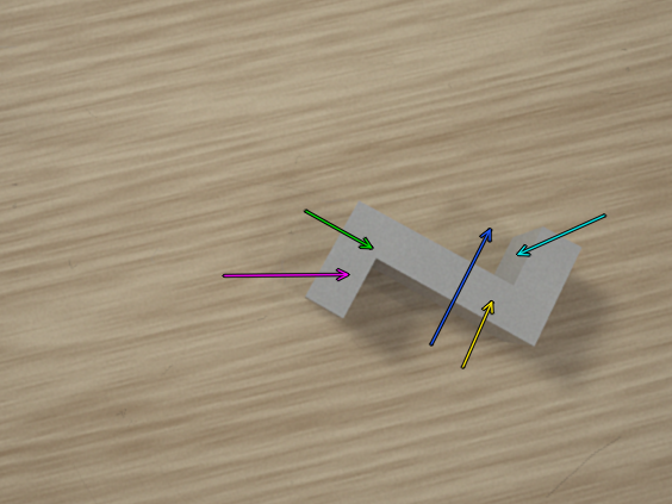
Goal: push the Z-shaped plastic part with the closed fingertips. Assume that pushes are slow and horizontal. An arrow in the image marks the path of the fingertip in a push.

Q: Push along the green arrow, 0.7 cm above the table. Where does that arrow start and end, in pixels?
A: From (305, 211) to (371, 247)

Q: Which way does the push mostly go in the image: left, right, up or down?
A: right

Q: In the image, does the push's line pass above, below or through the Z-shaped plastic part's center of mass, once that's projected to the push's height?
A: Through it

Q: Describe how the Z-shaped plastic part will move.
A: It slides along with almost no turn.
